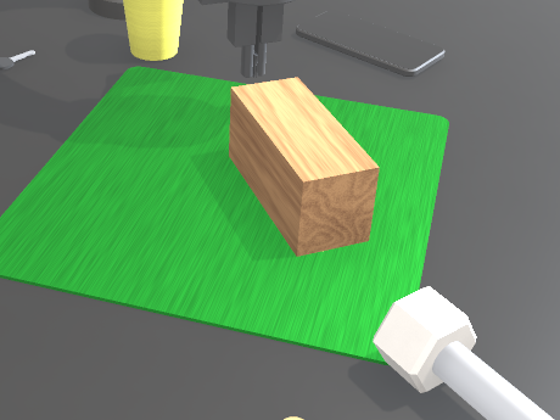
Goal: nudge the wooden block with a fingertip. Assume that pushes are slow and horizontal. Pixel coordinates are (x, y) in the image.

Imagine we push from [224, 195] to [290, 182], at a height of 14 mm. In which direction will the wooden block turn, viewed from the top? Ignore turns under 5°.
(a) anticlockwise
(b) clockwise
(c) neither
c
